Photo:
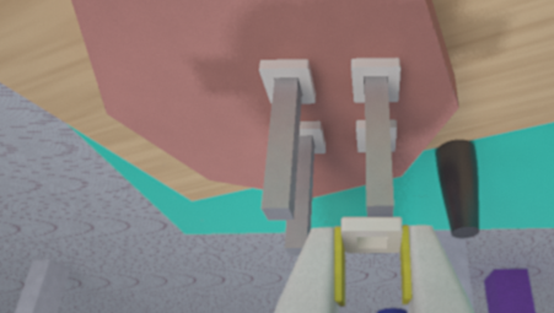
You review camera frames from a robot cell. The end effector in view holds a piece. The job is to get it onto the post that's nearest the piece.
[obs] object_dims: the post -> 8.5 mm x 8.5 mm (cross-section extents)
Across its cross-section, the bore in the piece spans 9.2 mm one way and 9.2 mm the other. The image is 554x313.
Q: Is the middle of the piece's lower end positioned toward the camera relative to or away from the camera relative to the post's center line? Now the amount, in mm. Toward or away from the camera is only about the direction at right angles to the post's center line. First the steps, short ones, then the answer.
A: Leading end at [372, 229], post at [380, 212]
Gap along the axis ≈ 7.2 mm
Pushed straight on, it lands at [371, 209]
Its miss has a component of 3.1 px toward the camera
Scale that way ≈ 1.45 px/mm
Offset = 3.1 / 1.45 = 2.1 mm
Answer: Toward, 2.1 mm

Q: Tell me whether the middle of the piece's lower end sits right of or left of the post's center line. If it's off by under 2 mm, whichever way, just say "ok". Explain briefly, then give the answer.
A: Leading end at [372, 229], post at [380, 212]
Gap along the axis ≈ 7.2 mm
Pushed straight on, it lands at [371, 209]
Its miss has a component of 8.3 px left
Scale that way ≈ 3.11 px/mm
Offset = 8.3 / 3.11 = 2.7 mm
Answer: Left

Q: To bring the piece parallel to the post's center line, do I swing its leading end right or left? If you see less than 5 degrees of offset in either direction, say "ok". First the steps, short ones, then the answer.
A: Leading end at [372, 229]
10 mm back along its center line: [372, 259]
If it were straight, that would be at [372, 259]
The difference has a component of 0.7 px left
At about 3.31 px/mm, that's 0.7 / 3.31 = 0.2 mm
Its tail end leans asin(0.2 / 10) = 1° that way, so its leading end points right
Answer: ok

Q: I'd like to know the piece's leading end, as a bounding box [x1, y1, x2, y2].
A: [341, 216, 401, 240]

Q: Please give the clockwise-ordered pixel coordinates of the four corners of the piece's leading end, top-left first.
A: [341, 217], [401, 216], [398, 240], [346, 240]

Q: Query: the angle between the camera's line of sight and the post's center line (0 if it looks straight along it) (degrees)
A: 63 degrees
